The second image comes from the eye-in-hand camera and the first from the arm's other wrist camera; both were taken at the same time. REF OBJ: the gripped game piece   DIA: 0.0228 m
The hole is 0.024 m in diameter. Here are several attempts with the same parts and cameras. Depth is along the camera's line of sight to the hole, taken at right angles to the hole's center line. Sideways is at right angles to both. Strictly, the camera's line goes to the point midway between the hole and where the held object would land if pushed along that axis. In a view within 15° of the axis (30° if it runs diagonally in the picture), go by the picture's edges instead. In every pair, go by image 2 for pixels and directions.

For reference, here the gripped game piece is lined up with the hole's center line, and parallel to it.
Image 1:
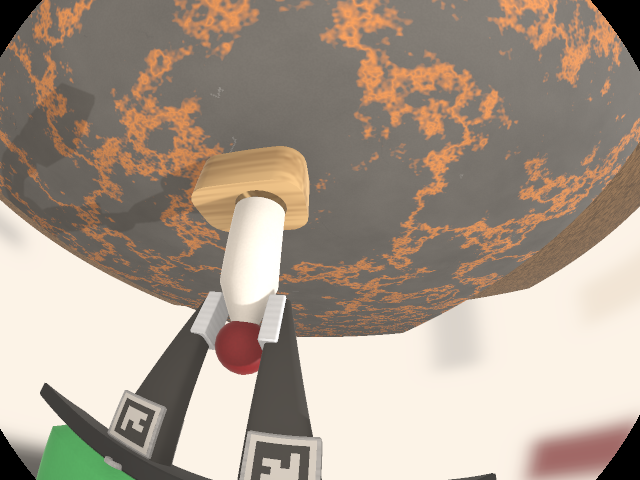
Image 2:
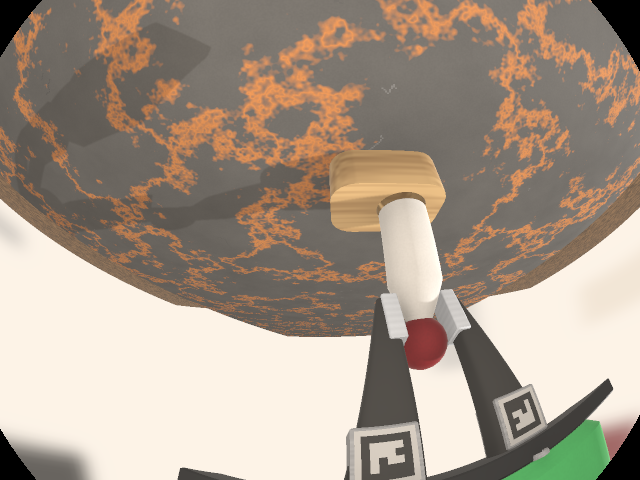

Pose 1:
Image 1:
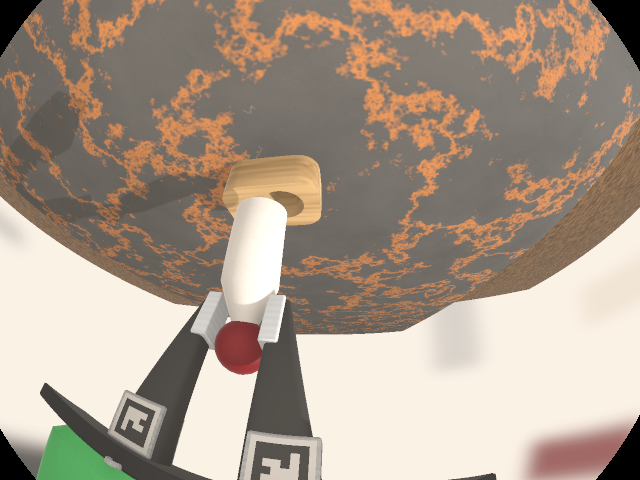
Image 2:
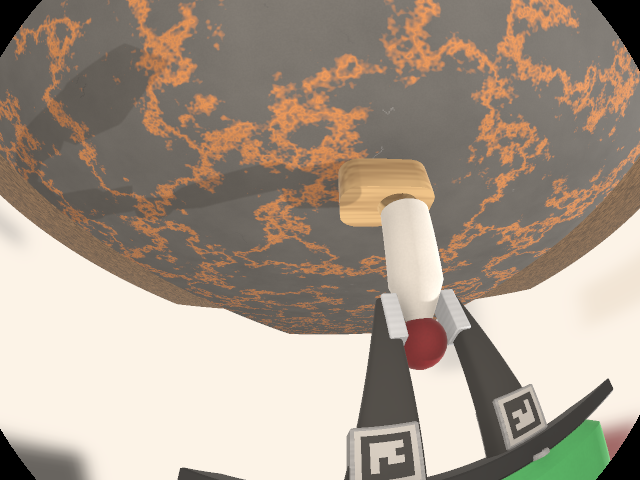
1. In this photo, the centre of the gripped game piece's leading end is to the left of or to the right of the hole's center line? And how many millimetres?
Right, 2.6 mm
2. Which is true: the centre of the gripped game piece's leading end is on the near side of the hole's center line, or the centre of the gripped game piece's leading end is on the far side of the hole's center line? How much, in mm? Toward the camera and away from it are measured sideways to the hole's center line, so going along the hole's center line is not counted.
Near side, 17.9 mm
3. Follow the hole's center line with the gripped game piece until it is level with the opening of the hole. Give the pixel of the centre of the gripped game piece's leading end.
(398, 185)
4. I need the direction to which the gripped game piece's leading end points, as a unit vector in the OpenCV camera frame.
[0.04, -0.88, 0.47]

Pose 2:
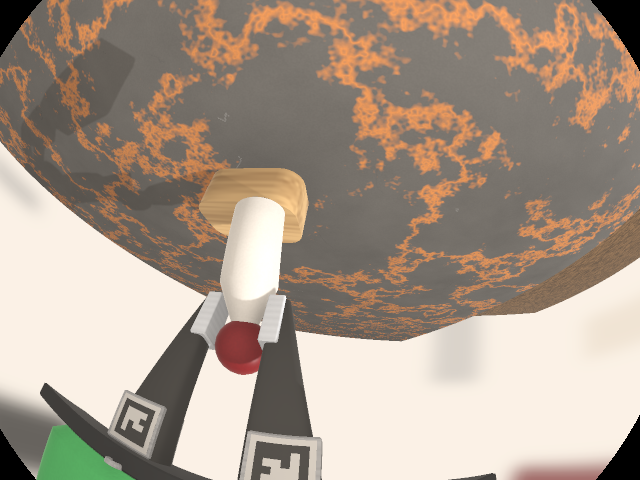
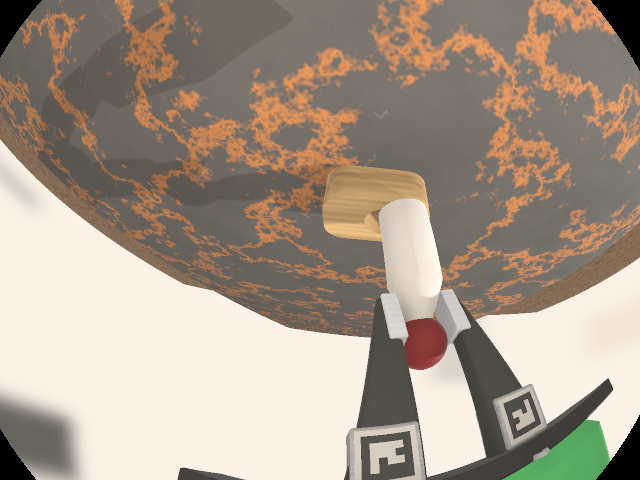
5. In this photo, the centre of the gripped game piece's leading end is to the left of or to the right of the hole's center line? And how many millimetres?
Right, 7.6 mm
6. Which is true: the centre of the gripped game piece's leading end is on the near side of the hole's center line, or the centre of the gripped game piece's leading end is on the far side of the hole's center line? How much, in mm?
Near side, 11.1 mm
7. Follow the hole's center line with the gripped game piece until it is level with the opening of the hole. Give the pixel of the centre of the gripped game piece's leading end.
(402, 209)
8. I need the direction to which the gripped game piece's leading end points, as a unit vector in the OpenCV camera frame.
[0.02, -0.89, 0.46]
